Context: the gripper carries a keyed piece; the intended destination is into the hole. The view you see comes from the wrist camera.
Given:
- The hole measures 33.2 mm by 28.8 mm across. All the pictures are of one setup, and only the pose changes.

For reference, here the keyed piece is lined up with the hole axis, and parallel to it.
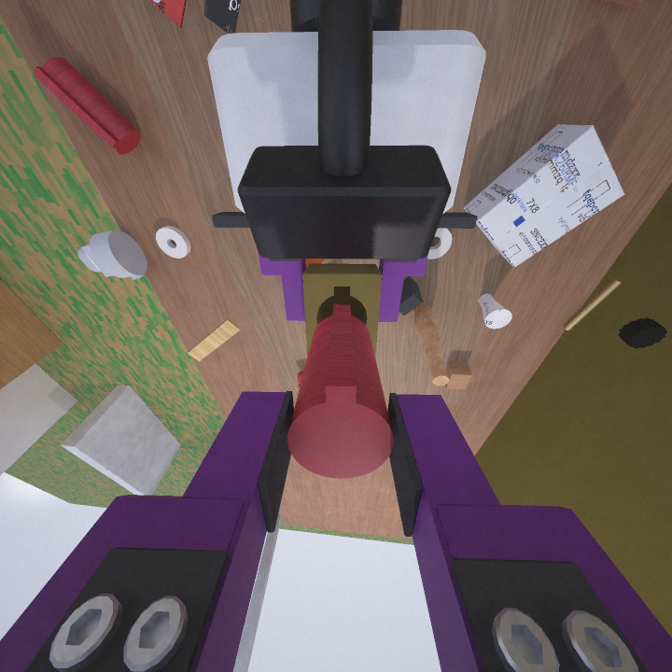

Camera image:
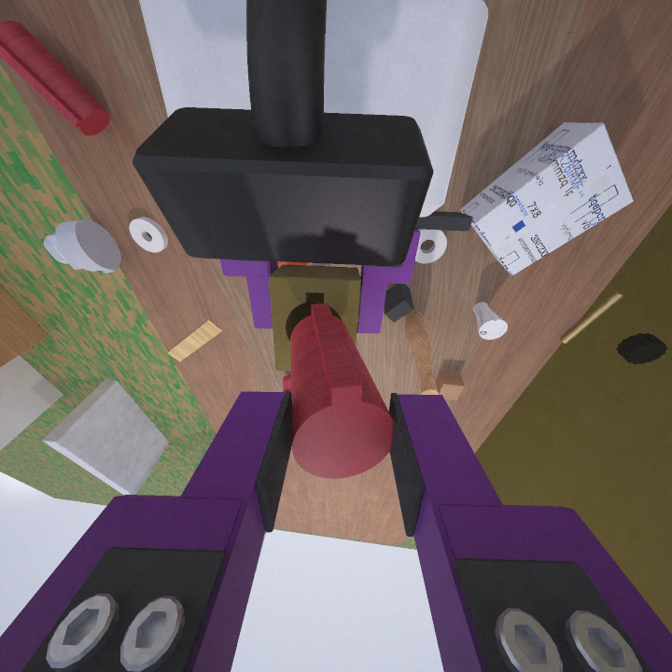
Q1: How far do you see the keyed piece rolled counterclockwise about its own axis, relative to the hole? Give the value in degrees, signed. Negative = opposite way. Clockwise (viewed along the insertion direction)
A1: 2
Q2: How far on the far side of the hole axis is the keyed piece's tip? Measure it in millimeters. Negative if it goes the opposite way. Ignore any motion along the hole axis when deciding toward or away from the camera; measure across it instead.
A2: 0.8
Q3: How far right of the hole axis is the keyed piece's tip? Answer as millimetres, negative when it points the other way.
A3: 3.8
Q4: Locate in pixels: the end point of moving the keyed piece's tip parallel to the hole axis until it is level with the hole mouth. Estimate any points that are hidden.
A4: [321, 332]

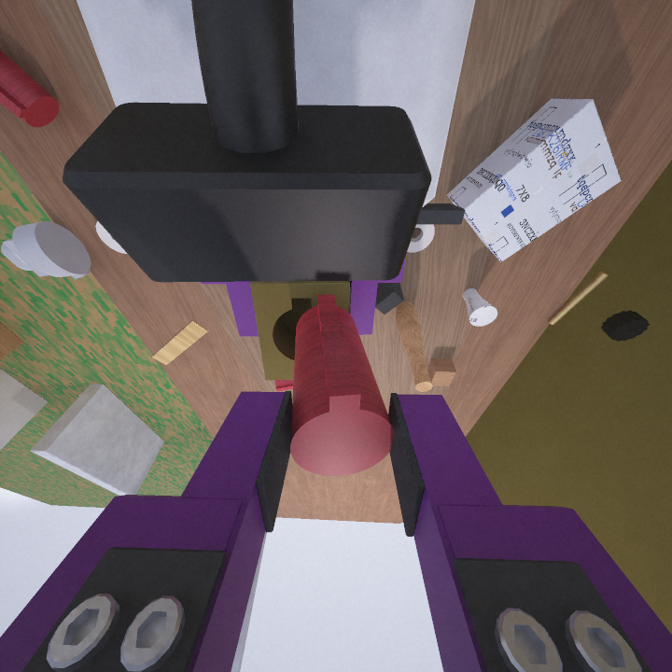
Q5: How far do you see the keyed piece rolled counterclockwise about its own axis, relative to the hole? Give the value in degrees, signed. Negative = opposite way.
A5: 0
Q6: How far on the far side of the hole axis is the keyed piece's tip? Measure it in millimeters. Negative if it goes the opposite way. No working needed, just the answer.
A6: -4.3
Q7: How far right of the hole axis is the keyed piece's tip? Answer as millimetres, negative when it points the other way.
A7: 10.1
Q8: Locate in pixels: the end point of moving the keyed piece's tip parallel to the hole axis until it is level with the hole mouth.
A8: [326, 330]

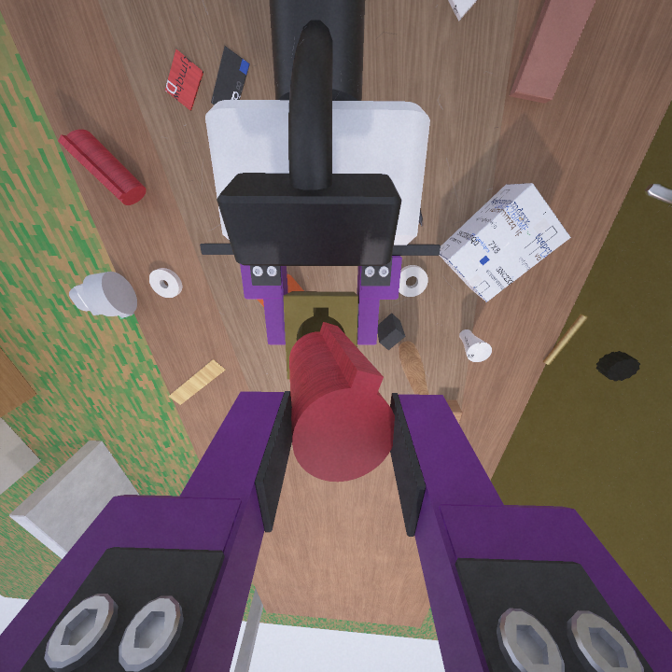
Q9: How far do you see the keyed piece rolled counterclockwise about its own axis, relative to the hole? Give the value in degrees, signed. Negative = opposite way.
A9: -19
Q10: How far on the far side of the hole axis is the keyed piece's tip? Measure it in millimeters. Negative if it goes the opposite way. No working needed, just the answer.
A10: 2.1
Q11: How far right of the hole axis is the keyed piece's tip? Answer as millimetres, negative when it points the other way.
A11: 0.5
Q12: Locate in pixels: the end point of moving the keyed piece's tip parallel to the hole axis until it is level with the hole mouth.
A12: [321, 343]

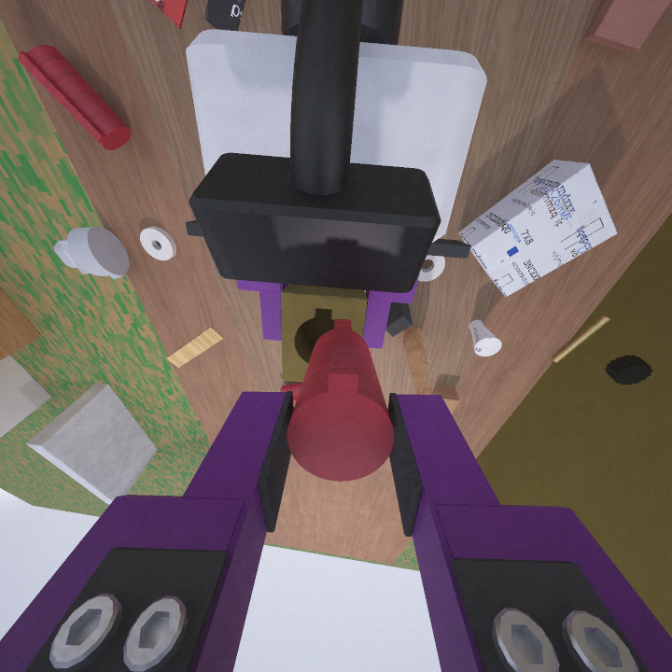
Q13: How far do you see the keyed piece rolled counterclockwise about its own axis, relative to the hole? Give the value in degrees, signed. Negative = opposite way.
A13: 2
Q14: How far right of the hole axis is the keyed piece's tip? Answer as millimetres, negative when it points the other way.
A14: 10.4
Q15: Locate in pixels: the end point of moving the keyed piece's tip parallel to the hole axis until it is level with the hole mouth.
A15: [341, 344]

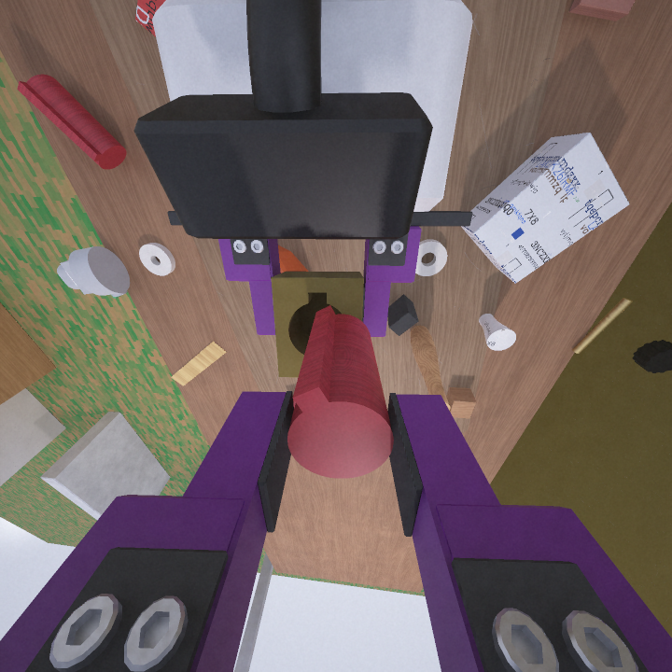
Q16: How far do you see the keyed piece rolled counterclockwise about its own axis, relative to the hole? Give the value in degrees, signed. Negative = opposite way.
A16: 27
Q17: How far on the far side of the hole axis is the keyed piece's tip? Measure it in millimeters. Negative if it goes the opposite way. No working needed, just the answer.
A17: 1.4
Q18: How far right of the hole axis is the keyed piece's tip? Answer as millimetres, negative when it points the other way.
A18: 11.7
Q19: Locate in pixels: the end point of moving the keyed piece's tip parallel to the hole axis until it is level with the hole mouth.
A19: [341, 338]
